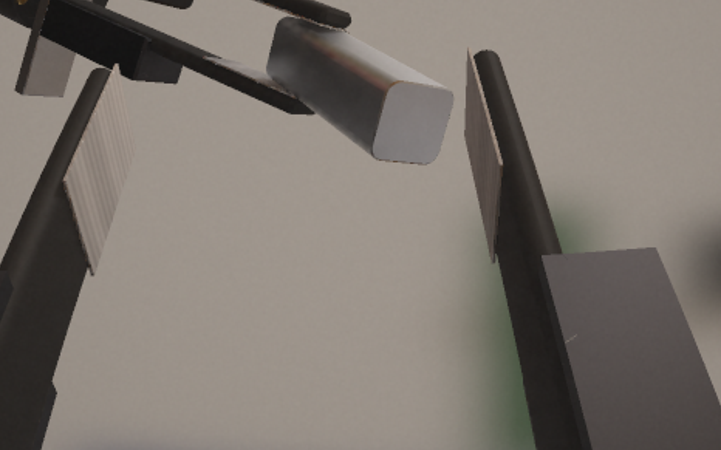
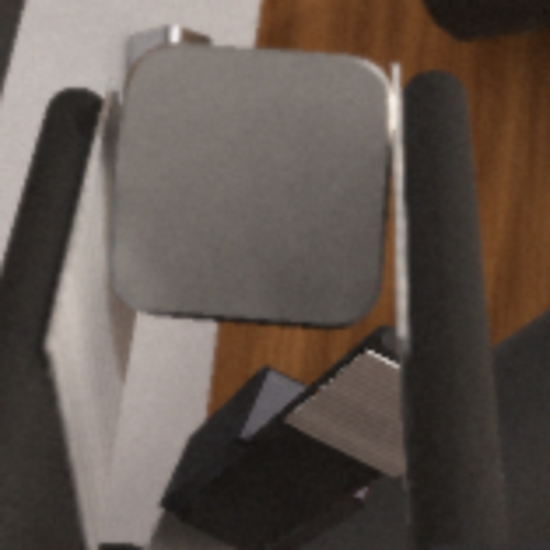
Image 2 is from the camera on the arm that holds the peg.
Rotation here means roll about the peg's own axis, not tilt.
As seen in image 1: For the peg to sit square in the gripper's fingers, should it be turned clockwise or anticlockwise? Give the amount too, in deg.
clockwise, 7°

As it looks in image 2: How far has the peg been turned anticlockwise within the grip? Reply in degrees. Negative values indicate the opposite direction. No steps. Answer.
-7
